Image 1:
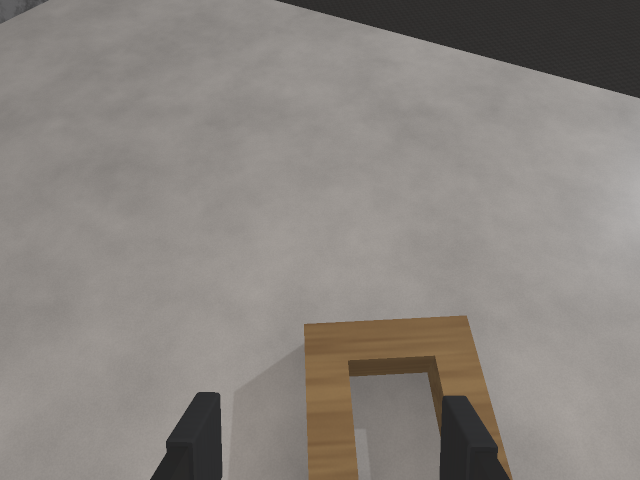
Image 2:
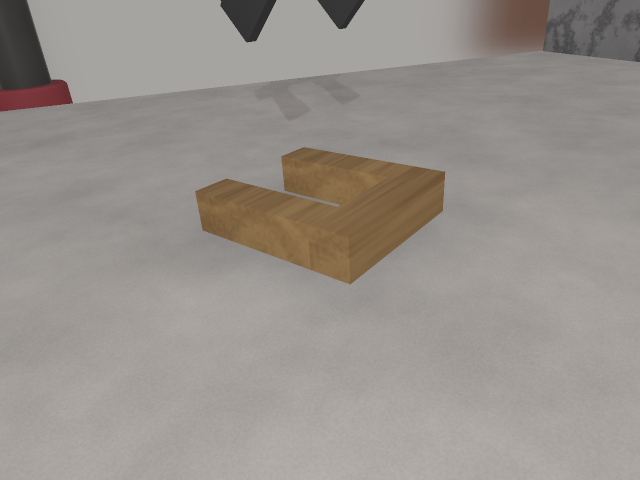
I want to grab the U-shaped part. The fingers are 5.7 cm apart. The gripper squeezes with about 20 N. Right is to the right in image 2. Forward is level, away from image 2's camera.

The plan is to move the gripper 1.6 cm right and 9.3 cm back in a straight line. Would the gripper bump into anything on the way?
No.
